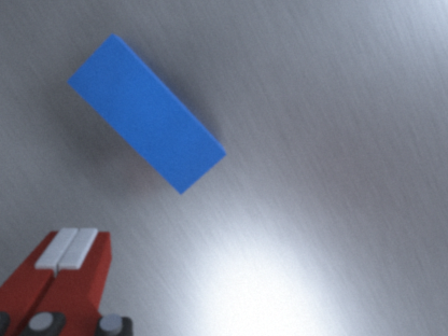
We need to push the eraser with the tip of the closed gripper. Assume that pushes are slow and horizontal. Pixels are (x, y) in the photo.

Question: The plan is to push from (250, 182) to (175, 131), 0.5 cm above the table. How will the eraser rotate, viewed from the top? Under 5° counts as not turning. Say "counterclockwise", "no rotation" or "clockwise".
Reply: no rotation
